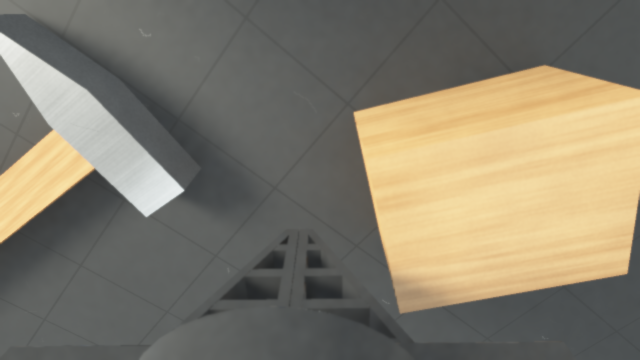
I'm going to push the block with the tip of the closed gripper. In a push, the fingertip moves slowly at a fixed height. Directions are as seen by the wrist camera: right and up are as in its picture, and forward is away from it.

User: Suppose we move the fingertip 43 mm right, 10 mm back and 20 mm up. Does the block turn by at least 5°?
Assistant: Yes.
